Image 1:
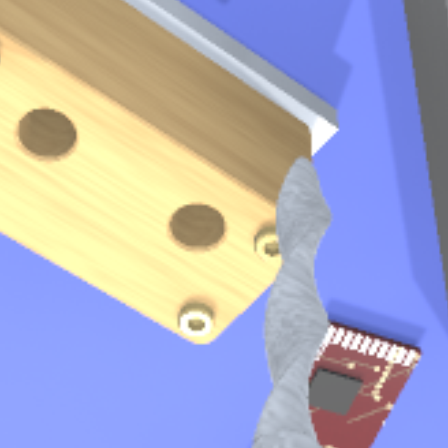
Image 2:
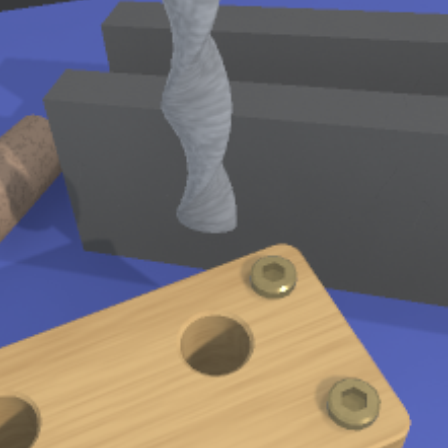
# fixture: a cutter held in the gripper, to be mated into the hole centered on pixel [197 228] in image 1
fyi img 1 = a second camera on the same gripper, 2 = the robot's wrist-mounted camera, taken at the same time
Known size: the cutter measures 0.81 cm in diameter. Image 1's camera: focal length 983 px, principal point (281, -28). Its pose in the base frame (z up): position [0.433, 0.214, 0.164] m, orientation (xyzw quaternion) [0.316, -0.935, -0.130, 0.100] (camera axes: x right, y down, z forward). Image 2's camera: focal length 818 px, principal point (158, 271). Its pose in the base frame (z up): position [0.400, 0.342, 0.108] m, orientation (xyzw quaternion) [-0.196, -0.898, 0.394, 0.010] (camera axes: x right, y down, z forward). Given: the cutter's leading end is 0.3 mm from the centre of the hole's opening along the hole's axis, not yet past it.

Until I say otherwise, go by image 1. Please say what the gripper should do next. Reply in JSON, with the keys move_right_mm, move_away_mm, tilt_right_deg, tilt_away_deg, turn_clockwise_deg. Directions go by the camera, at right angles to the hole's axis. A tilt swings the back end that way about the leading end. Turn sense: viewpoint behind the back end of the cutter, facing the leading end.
{"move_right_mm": -16.2, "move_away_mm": 10.4, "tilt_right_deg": 4, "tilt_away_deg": 0, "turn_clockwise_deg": 0}
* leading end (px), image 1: (306, 178)
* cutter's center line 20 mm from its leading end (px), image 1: (300, 272)
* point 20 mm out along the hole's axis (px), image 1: (186, 326)
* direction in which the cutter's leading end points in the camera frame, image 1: [0.06, -0.43, 0.90]
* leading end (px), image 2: (207, 221)
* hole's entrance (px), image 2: (214, 342)
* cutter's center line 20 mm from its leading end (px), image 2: (197, 118)
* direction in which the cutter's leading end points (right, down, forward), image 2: [0.11, 0.55, 0.83]
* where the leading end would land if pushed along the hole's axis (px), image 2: (207, 222)
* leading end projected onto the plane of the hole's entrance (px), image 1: (306, 177)
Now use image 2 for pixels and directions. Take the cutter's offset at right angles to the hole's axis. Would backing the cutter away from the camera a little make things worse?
Yes
